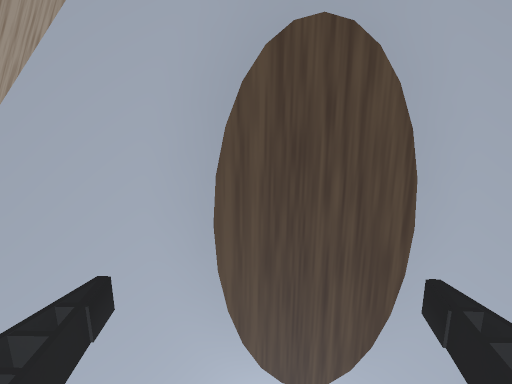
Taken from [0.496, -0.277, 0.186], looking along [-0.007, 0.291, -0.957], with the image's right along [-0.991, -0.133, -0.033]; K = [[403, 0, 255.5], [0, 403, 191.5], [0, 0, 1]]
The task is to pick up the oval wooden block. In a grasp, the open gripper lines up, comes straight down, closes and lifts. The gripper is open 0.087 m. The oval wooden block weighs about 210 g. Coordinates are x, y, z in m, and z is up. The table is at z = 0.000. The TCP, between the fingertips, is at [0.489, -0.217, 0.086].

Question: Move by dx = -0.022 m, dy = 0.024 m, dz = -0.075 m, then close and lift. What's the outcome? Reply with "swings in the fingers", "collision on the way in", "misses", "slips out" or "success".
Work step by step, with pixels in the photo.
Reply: Open fingertips: [215, 259] and [398, 260]
Their height above the table: 0.011 m
Way in: clear.
The fingers overlap it by 0.024 m from their tips.
Width at the pads: 0.077 m
Once gripped, the pads press on it about 10° from head-on.
Weight: about 210 g
Center of mass: [309, 212], 0.026 m horizontally from the middle of where it's gripped
The pads can hold that.
Answer: success

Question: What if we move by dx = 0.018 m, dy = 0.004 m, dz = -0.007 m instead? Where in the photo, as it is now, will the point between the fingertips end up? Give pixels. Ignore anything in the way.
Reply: [204, 287]

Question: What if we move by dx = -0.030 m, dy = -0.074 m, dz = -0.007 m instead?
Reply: [428, 29]

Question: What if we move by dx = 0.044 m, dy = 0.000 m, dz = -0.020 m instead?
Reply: [135, 243]

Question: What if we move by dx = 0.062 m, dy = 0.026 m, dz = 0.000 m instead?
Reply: [47, 341]

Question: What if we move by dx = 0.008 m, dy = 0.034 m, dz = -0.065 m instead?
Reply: [240, 282]

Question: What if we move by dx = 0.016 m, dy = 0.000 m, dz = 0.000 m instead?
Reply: [209, 287]

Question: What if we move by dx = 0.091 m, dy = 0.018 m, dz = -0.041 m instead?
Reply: [29, 247]

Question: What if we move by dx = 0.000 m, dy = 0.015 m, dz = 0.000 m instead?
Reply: [258, 340]
